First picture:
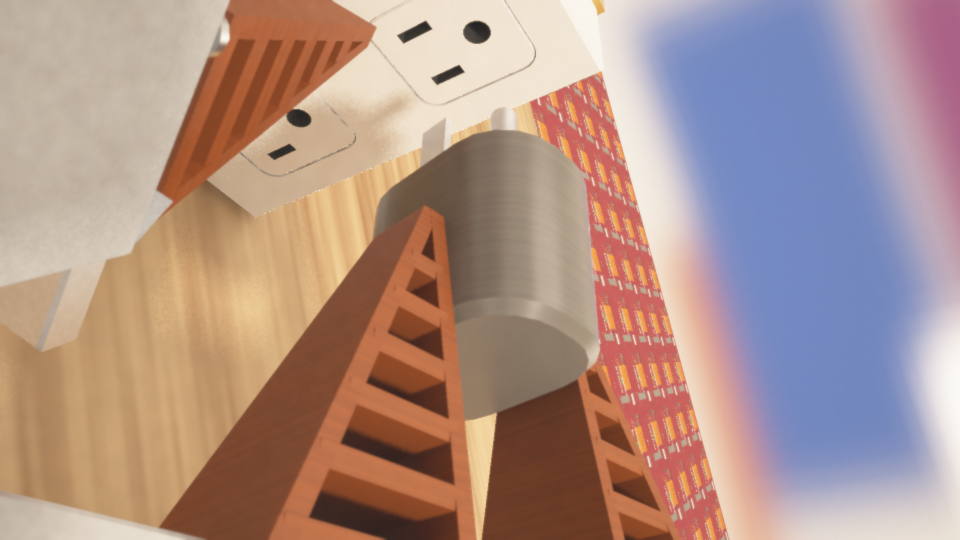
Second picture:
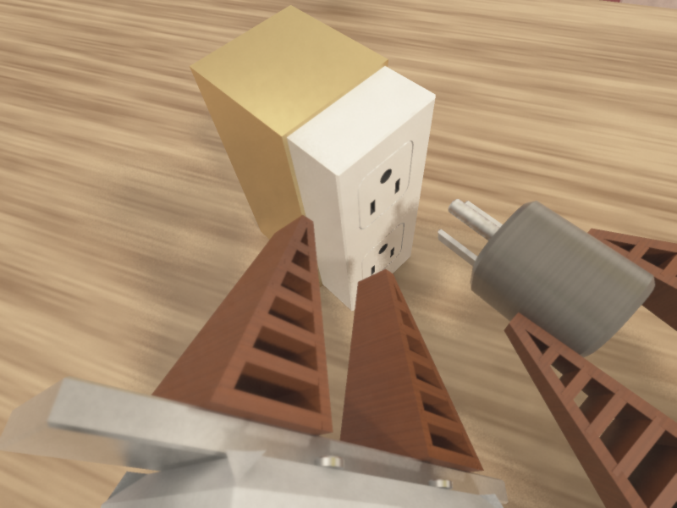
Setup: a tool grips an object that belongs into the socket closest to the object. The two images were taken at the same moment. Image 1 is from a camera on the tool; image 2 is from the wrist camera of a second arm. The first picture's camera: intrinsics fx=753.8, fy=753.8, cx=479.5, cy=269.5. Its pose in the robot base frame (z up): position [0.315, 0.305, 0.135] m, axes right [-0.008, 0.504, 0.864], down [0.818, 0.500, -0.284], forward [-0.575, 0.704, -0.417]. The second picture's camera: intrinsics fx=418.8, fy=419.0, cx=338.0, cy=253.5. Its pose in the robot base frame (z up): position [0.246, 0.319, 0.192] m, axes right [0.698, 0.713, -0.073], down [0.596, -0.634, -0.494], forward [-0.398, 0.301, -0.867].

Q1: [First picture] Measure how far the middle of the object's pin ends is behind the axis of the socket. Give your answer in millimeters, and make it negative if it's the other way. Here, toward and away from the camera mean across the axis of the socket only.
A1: 0.4

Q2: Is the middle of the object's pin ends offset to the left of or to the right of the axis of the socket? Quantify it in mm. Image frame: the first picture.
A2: Right, 6.1 mm

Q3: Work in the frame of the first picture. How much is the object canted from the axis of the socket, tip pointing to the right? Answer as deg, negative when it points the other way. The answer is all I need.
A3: 1

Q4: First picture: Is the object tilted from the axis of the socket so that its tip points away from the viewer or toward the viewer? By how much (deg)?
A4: Away, 1°

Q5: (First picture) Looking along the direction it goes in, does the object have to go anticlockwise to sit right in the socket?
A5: No

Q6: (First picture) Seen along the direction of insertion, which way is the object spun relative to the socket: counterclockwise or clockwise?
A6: It's spun counterclockwise.

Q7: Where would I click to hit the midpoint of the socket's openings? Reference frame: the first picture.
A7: [452, 44]

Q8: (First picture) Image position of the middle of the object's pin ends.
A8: [480, 131]

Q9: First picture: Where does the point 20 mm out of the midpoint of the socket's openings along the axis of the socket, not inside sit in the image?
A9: [449, 111]

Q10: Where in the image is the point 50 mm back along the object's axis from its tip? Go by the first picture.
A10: [473, 364]

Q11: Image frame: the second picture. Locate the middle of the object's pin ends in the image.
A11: [452, 213]

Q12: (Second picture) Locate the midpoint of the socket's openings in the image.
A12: [385, 187]

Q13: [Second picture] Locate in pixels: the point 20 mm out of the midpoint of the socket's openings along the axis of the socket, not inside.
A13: [431, 220]

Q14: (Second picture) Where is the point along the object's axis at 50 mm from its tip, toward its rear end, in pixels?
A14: [602, 321]

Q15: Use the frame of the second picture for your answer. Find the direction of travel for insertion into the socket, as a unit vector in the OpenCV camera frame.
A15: [-0.69, -0.60, 0.40]

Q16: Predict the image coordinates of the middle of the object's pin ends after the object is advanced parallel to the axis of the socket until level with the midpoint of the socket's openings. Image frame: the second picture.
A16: [393, 172]

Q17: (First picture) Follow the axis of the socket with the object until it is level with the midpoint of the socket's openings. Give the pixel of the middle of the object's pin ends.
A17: [481, 47]

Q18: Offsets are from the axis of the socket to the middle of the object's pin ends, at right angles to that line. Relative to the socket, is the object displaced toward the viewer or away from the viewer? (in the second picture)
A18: Toward the viewer

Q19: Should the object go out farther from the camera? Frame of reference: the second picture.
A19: Yes
